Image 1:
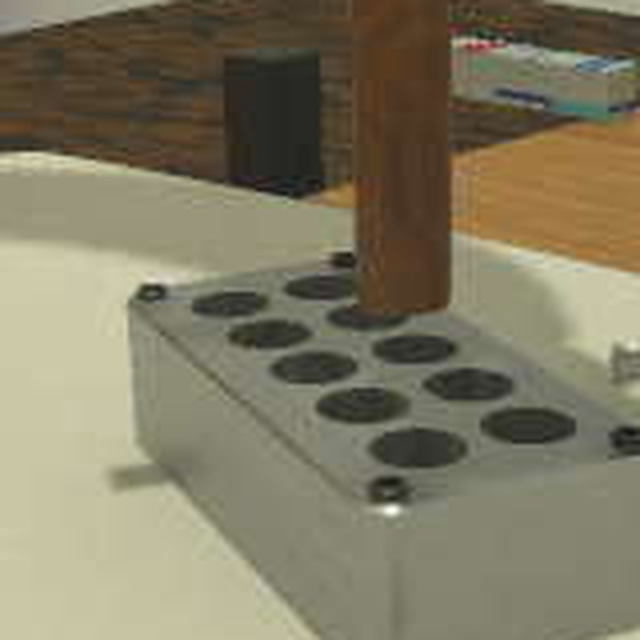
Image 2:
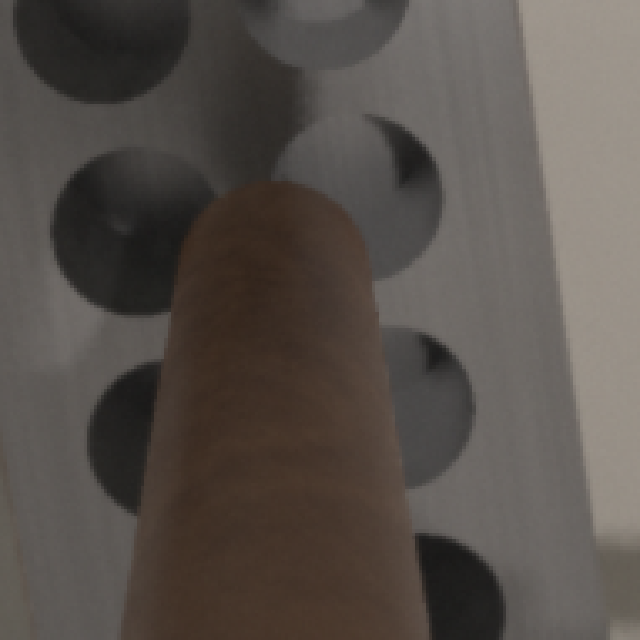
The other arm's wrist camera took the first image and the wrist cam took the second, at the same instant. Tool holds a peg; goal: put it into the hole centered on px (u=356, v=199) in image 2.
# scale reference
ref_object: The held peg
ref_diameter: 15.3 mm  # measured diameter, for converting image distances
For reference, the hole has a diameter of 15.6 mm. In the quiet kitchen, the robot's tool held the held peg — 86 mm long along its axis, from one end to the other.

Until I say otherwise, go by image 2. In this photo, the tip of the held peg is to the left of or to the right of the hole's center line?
left
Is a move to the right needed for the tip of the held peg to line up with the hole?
yes
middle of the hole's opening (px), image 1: (363, 405)
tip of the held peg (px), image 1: (403, 300)
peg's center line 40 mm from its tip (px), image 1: (401, 57)
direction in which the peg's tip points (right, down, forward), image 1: [0.00, 0.86, 0.52]
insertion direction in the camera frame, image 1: [0.00, 0.86, 0.52]
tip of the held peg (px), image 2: (274, 274)
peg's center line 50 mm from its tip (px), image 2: (274, 617)
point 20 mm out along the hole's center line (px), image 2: (368, 278)
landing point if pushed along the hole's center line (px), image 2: (274, 207)
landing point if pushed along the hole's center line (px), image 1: (404, 398)
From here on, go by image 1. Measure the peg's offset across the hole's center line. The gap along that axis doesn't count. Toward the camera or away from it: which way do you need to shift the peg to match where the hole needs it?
Toward
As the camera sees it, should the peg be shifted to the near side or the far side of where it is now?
the near side
